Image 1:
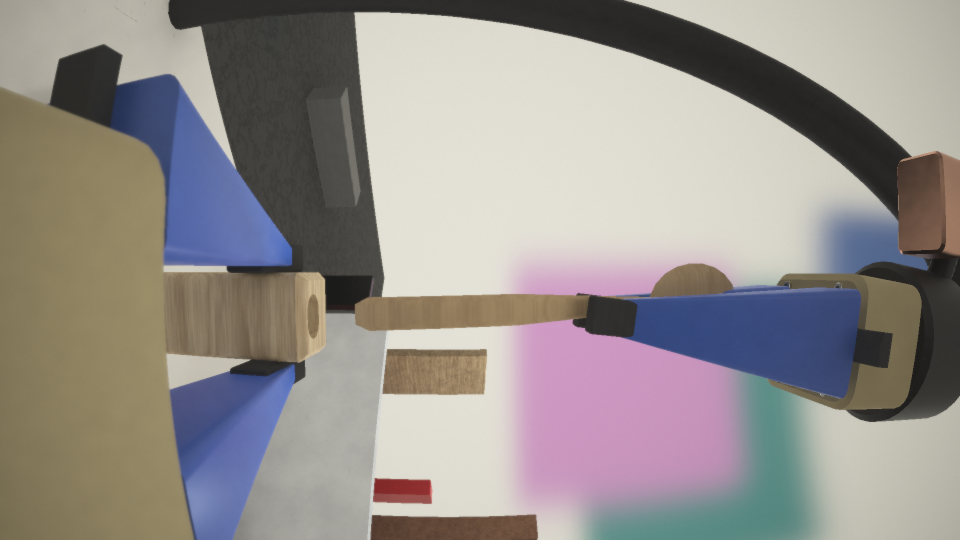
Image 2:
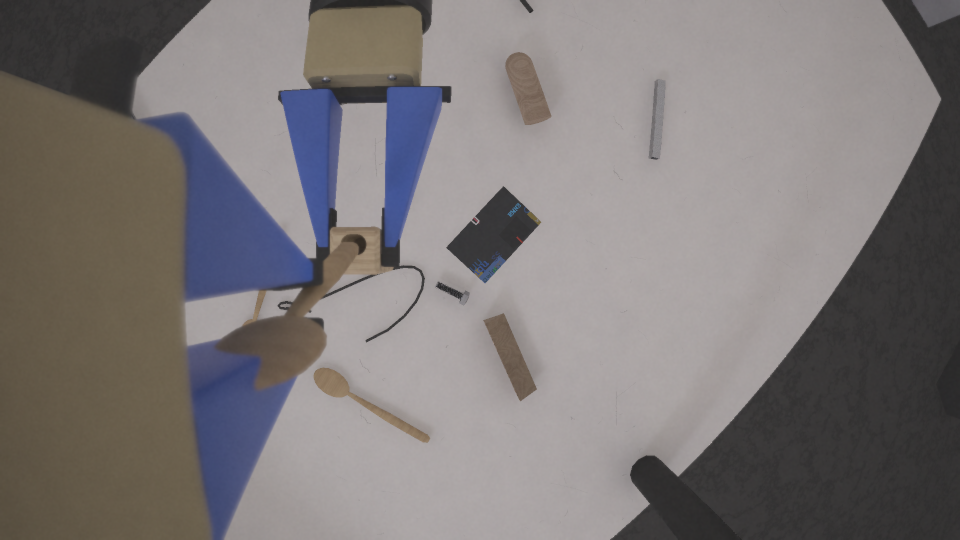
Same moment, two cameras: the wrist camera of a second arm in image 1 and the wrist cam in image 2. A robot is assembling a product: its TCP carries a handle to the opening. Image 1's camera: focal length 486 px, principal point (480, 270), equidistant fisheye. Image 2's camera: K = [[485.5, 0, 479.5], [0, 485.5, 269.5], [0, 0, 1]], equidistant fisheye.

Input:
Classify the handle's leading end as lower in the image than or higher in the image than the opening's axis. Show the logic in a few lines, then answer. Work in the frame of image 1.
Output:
Leading end at (355, 314), opening at (313, 316)
Gap along the axis ≈ 12.4 mm
Pushed straight in, it lands at (315, 313)
Its miss has a component of 2.8 px up in the image
Scale that way ≈ 3.37 px/mm
Offset = 2.8 / 3.37 = 0.8 mm
Final answer: higher
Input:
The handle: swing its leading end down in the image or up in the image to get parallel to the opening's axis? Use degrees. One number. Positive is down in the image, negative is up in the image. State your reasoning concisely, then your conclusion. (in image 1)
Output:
Leading end at (355, 314)
50 mm back along its center line: (518, 309)
If it were straight, that would be at (526, 314)
The difference has a component of 5.7 px up in the image
At about 3.32 px/mm, that's 5.7 / 3.32 = 1.7 mm
Its back end leans asin(1.7 / 50) = 2° that way, so its leading end points down in the image
Final answer: -2
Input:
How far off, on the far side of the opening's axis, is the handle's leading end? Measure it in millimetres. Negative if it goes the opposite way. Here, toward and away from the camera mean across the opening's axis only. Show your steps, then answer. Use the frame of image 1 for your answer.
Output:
Leading end at (355, 314), opening at (313, 316)
Gap along the axis ≈ 12.4 mm
Pushed straight in, it lands at (315, 313)
Its miss has a component of 1.9 px farther from the camera
Scale that way ≈ 1.04 px/mm
Offset = 1.9 / 1.04 = 1.8 mm
Final answer: 1.8
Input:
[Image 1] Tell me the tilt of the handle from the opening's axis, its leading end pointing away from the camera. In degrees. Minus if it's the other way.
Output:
-12
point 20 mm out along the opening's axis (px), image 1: (379, 317)
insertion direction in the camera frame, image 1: [-1.00, 0.00, -0.02]
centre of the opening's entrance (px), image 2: (353, 244)
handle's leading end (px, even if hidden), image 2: (350, 247)
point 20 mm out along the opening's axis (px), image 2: (345, 243)
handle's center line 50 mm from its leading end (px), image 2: (327, 274)
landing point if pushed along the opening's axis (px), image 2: (354, 248)
